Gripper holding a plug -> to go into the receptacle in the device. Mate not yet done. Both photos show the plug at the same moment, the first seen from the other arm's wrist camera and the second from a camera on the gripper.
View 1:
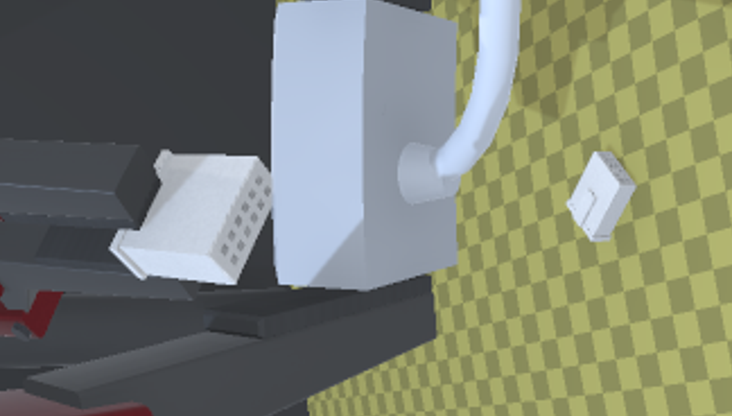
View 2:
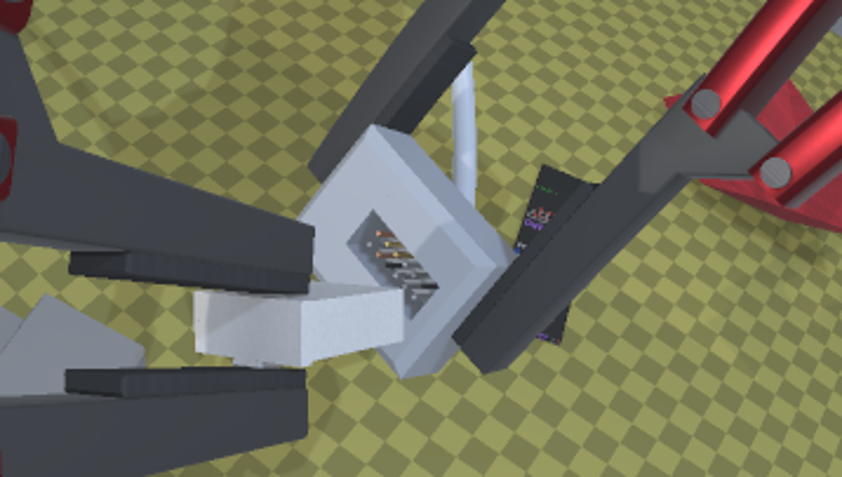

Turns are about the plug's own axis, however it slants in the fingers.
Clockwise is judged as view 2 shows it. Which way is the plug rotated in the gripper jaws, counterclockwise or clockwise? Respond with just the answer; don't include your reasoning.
clockwise
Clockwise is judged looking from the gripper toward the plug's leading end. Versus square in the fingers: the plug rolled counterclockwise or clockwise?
clockwise
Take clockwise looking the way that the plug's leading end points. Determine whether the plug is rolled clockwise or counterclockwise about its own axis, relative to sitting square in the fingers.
clockwise
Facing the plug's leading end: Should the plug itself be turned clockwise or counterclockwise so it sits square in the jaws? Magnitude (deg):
clockwise, 3 deg
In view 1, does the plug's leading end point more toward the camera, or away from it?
toward
